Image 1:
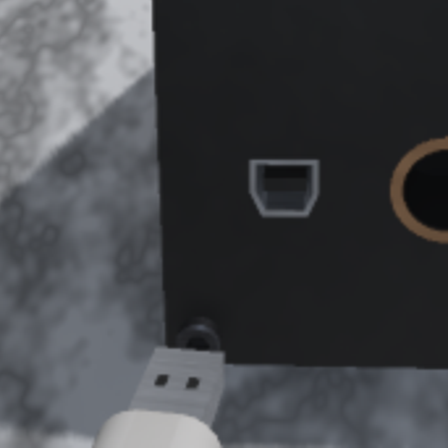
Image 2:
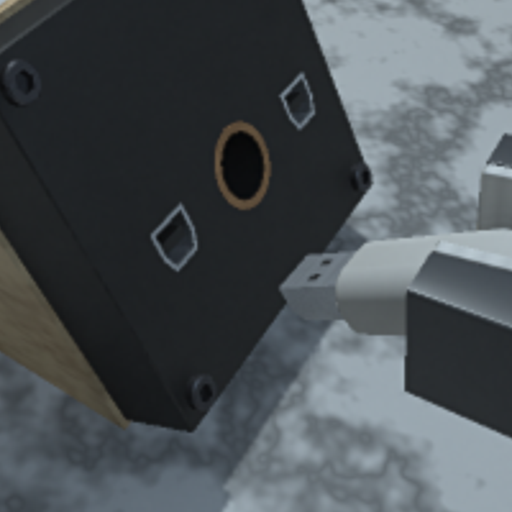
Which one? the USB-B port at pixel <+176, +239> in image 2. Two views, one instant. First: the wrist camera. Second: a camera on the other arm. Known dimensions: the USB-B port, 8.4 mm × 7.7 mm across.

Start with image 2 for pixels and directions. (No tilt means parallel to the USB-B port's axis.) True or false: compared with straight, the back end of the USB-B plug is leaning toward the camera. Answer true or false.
true
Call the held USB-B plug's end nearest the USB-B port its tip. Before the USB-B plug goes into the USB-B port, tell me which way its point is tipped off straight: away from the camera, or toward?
Away
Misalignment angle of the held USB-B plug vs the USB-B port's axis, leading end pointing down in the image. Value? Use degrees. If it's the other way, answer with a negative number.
3
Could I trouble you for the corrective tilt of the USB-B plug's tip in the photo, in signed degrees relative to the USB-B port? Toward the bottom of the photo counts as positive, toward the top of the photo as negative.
-3°
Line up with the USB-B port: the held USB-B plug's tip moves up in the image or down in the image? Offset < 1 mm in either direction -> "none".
up
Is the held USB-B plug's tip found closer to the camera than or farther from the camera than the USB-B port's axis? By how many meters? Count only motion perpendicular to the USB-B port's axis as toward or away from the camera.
closer, 0.0045 m
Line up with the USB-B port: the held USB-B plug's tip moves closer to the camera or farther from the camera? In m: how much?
farther, 0.0045 m
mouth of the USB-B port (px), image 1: [284, 187]
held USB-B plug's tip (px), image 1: [190, 378]
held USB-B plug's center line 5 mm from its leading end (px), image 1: [178, 408]
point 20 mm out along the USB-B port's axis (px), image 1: [273, 284]
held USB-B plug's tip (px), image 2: [303, 290]
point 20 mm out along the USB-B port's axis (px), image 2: [264, 237]
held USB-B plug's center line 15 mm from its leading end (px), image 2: [382, 287]
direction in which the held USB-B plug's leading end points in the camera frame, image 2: [-0.61, 0.04, 0.79]
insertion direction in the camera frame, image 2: [-0.72, -0.02, 0.69]
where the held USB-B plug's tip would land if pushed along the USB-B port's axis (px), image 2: [159, 286]
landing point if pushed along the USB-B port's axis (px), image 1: [225, 209]
